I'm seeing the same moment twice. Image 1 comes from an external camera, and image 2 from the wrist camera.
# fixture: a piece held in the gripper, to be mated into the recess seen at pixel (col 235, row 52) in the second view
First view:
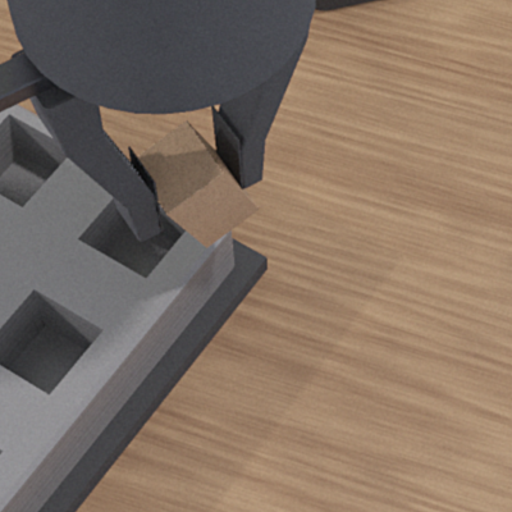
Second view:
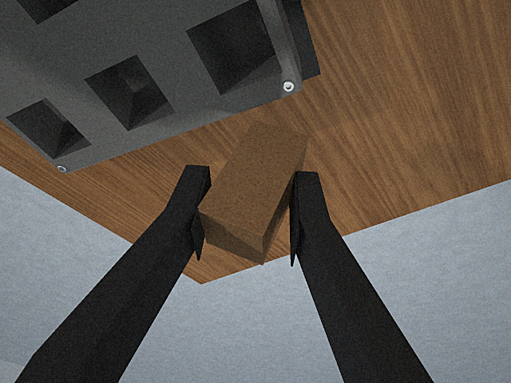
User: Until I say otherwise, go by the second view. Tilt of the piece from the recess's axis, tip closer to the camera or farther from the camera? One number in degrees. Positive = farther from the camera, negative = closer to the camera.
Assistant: -10
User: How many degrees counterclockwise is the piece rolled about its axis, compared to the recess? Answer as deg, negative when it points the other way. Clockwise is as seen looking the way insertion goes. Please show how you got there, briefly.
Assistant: Across its tip, its midline runs from (254, 140) to (306, 156)
Matched to the recess, that would run from (257, 148) to (305, 147)
So it's rolled about 25° clockwise
Final answer: -25
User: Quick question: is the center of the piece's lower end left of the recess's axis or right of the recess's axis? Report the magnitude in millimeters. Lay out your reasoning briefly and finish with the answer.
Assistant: Tip at (280, 148), recess at (235, 52)
Gap along the axis ≈ 29.2 mm
Pushed straight in, it lands at (280, 107)
Its miss has a component of 49.9 px right
Scale that way ≈ 2.38 px/mm
Offset = 49.9 / 2.38 = 21.0 mm
Final answer: Right, 21.0 mm
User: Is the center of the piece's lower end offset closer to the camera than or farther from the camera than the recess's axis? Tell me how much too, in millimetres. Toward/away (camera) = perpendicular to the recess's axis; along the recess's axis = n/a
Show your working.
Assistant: The second view: tip at (280, 148), recess at (235, 52)
The first view: tip at (216, 203), recess at (137, 228)
Let g be the gap along the axis, d the offset away from the second view's camera, and s the offset to the right in the second view
s ≈ 21.0 mm
In the second view it looks 27.0 mm out along the axis: 0.38 g + 0.9 d - 0.19 s = 27.0
In the first view it looks 3.5 mm out along the axis: 0.55 g - 0.8 d + 0.24 s = 3.5
Solving: g = 29.3 mm, d = 22.1 mm
Final answer: Farther, 22.1 mm
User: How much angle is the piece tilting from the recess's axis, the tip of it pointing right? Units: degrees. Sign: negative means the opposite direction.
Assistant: 19
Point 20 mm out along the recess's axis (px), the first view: (131, 195)
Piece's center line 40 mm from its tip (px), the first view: (178, 168)
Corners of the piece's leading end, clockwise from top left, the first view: (172, 198), (224, 159), (259, 209), (207, 248)
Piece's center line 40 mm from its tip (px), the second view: (234, 234)
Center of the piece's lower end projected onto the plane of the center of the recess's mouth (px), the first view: (221, 252)
